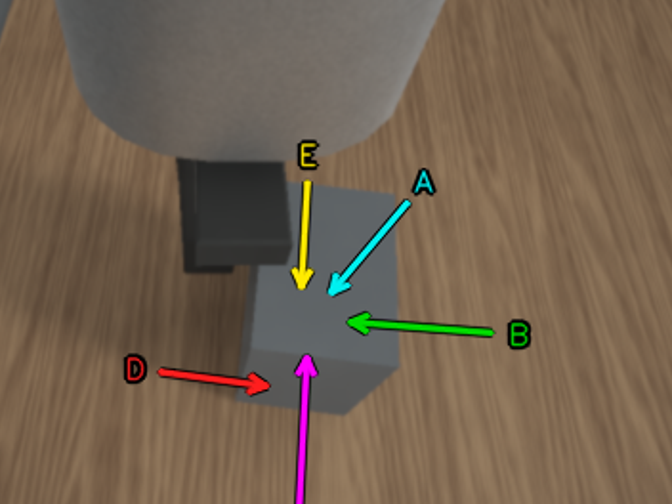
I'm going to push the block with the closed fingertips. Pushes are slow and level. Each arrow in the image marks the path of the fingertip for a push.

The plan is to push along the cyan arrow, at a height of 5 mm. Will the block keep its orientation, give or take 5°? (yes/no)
yes
